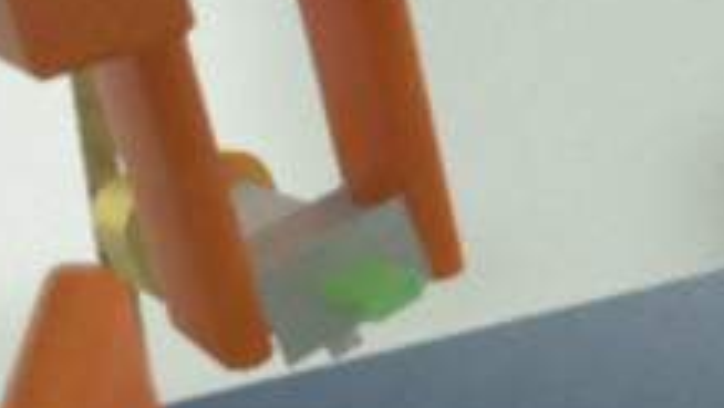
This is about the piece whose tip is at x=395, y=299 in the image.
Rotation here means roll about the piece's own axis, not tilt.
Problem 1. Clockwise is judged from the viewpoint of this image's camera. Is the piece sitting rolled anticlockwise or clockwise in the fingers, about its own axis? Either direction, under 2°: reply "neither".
Anticlockwise

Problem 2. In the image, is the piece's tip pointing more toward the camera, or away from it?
Toward
